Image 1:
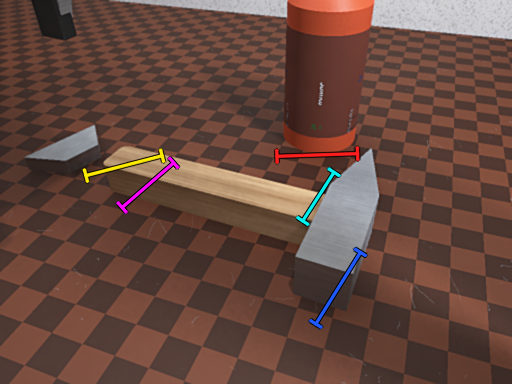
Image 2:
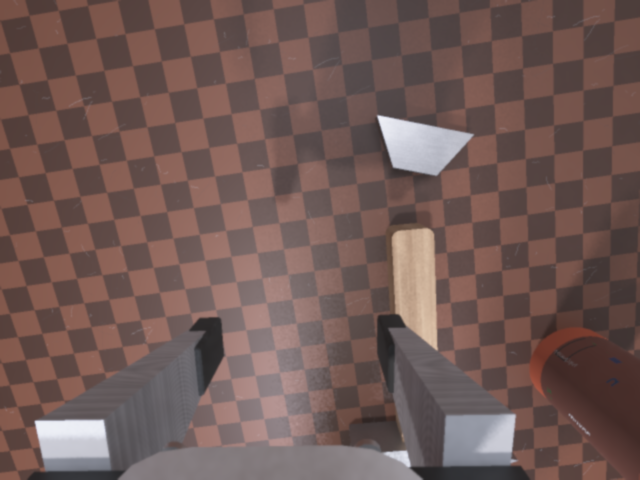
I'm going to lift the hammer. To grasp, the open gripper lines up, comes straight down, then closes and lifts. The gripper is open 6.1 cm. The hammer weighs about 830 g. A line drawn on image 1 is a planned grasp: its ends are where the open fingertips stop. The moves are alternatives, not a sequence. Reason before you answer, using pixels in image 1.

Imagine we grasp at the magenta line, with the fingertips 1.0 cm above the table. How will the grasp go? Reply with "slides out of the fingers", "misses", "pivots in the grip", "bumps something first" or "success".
Open fingertips: [122, 207] and [173, 162]
Way in: clear.
The fingers overlap it by 1.3 cm from their tips.
Width at the pads: 2.9 cm
Once gripped, the pads press on it about 5° from head-on.
Weight: about 830 g
Center of mass: [331, 224], 13.8 cm horizontally from the middle of where it's gripped
That's more twist than the pads can resist.
Answer: pivots in the grip

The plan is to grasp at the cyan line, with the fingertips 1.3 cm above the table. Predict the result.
Open fingertips: [302, 220] and [334, 172]
Way in: a finger hits the hammer at [315, 213].
Answer: A finger hits the hammer on the way in.
